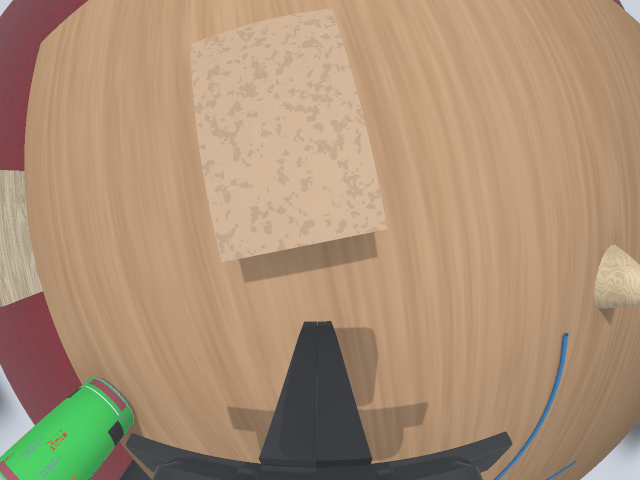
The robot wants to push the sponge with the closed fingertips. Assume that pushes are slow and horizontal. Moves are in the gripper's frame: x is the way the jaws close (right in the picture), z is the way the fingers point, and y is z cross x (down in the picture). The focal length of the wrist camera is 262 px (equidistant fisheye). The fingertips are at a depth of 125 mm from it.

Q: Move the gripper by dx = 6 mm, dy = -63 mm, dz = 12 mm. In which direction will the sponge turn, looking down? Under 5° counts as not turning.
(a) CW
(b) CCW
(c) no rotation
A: b
